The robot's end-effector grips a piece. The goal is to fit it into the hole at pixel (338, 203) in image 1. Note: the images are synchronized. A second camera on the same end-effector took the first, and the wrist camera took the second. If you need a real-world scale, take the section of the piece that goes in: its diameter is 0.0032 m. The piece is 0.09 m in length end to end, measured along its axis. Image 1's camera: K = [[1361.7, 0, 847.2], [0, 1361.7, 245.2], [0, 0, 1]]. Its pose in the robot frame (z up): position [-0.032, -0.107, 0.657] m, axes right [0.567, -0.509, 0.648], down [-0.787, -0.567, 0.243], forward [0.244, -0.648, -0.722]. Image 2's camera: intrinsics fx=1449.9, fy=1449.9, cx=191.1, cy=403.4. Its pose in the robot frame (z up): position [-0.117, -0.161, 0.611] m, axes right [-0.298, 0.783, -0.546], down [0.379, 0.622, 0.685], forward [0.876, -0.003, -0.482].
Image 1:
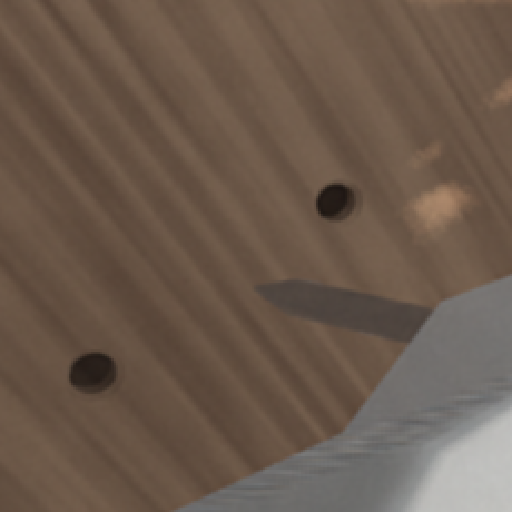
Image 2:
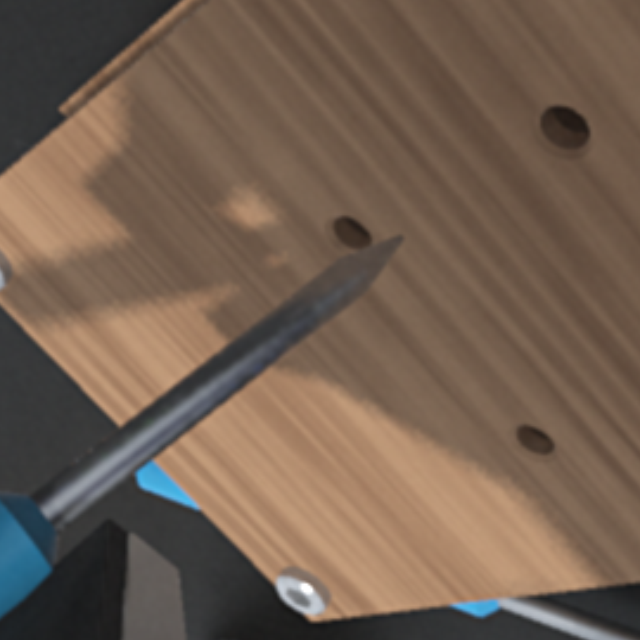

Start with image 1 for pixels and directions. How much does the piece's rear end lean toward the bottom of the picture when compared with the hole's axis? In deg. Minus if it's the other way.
-1

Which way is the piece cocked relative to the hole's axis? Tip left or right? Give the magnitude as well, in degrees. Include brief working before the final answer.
Tip at (255, 288)
10 mm back along its center line: (341, 308)
If it were straight, that would be at (298, 322)
The difference has a component of 47.3 px right
At about 13.15 px/mm, that's 47.3 / 13.15 = 3.6 mm
Its rear end leans asin(3.6 / 10) = 21° that way, so its tip points left
Answer: 21° left

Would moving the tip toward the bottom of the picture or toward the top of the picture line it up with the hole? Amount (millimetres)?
4.4 mm up

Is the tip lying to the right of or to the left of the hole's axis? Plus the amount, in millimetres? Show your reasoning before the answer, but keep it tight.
Tip at (255, 288), hole at (338, 203)
Gap along the axis ≈ 4.6 mm
Pushed straight in, it lands at (237, 273)
Its miss has a component of 109.5 px left
Scale that way ≈ 11.96 px/mm
Offset = 109.5 / 11.96 = 9.2 mm
Answer: 9.2 mm left
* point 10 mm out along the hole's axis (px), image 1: (383, 230)
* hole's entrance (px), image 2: (349, 237)
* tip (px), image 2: (401, 237)
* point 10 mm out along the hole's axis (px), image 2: (284, 320)
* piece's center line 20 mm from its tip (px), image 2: (185, 404)
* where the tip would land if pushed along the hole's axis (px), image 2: (432, 197)
